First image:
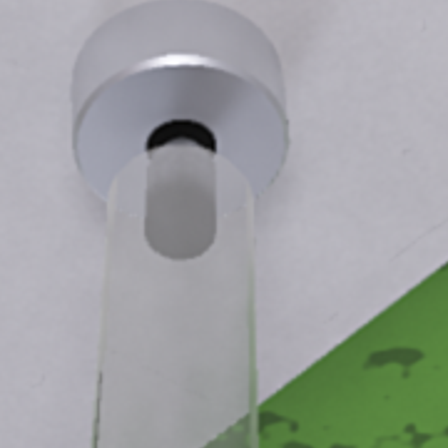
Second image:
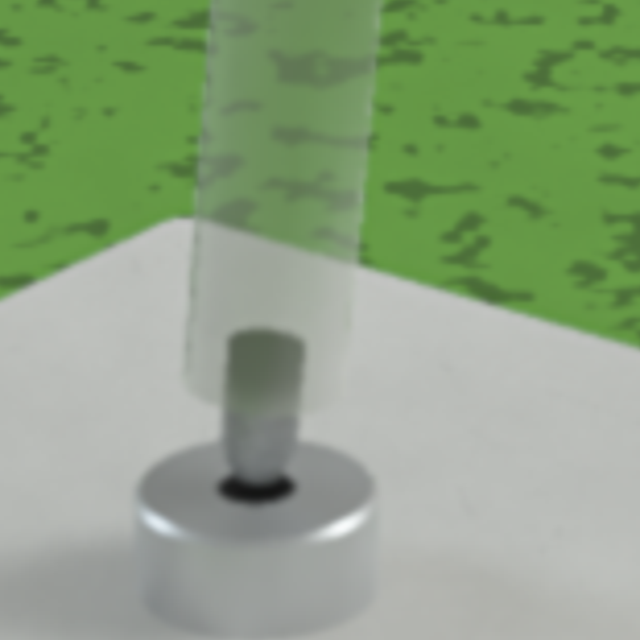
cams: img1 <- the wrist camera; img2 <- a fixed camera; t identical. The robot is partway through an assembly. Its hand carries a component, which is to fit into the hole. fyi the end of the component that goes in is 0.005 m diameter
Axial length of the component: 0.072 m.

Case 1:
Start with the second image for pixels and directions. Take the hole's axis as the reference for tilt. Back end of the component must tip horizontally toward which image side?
Left
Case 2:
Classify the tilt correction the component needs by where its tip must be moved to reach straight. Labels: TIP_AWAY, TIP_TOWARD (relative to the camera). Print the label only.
TIP_AWAY
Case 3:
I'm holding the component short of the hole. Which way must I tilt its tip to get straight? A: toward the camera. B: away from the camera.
B
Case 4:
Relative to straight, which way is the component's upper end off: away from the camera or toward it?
Its upper end is off away from the camera.
